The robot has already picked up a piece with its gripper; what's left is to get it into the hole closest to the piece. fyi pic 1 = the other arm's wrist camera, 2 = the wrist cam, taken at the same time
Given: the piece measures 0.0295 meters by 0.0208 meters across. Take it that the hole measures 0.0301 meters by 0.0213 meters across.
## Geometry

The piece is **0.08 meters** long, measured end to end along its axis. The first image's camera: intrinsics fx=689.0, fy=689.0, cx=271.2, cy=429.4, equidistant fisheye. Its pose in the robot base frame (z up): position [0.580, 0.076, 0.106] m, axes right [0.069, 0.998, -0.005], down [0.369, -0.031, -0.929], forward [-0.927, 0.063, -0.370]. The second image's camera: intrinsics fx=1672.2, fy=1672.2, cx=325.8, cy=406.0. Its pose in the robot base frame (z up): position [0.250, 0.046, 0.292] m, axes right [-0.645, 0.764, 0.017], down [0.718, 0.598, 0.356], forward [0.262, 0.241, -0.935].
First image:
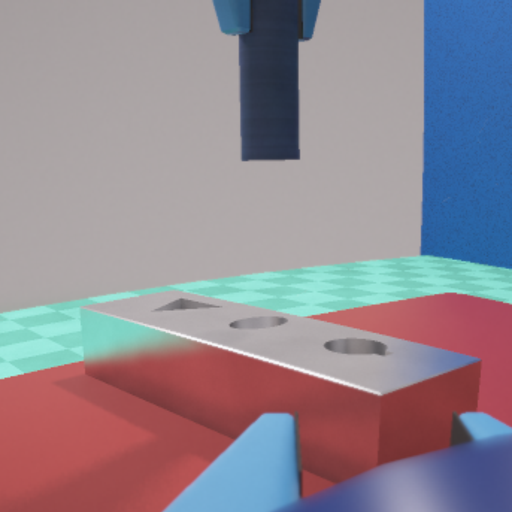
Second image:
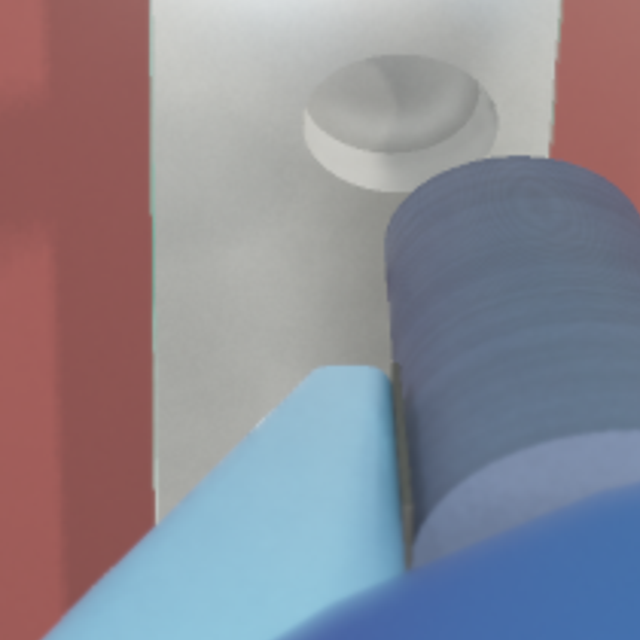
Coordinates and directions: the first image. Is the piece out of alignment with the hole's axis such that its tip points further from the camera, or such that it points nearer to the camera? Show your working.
If it were straight, the piece would be seen about 91° from end-on
It's seen about 89° from end-on
Its rear end leans 91 - 89 = 2° nearer to the camera, so its tip points further from the camera
=> further
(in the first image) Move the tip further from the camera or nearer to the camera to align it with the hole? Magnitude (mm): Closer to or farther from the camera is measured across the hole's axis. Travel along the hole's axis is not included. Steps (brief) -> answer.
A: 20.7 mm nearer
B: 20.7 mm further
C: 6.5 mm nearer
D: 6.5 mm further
Tip at (270, 160), hole at (258, 322)
Gap along the axis ≈ 72.5 mm
Pushed straight in, it lands at (271, 319)
Its miss has a component of 3.1 px further from the camera
Scale that way ≈ 0.48 px/mm
Offset = 3.1 / 0.48 = 6.5 mm
=> C
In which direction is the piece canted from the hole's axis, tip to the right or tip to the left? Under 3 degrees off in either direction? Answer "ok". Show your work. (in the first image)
Tip at (270, 160)
50 mm back along its center line: (269, 49)
If it were straight, that would be at (270, 49)
The difference has a component of 1.3 px to the left
At about 2.32 px/mm, that's 1.3 / 2.32 = 0.6 mm
Its rear end leans asin(0.6 / 50) = 1° that way, so its tip points to the right
=> ok
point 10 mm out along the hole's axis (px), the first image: (258, 300)
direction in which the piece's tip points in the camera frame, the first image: [0.02, 0.92, 0.40]
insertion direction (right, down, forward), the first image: [0.01, 0.93, 0.37]
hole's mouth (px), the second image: (400, 124)
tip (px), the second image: (514, 246)
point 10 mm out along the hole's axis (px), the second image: (404, 137)
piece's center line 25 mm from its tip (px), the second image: (538, 316)
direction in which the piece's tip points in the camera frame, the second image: [0.01, -0.37, 0.93]
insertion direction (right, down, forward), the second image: [-0.02, -0.36, 0.93]
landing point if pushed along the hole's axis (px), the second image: (456, 120)
